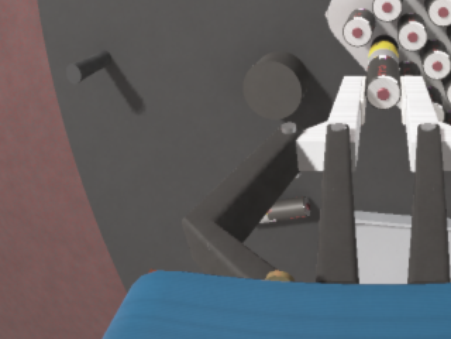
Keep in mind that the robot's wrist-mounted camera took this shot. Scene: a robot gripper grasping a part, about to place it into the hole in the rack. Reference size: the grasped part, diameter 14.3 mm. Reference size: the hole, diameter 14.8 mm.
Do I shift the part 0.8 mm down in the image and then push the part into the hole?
No. Tilt the part's back end 3° up in the image, pivoting on its leading end. Then make that move, and slide it straight in.
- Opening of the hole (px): (384, 48)
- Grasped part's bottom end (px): (383, 54)
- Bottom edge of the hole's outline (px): (384, 61)
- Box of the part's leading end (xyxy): [368, 41, 397, 68]
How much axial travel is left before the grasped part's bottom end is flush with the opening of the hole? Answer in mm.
Hard to tell when looking along the axis: probably 2 to 27 mm. A look from the side would settle it.
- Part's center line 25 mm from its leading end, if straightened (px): (381, 69)
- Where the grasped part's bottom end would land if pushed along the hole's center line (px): (384, 46)
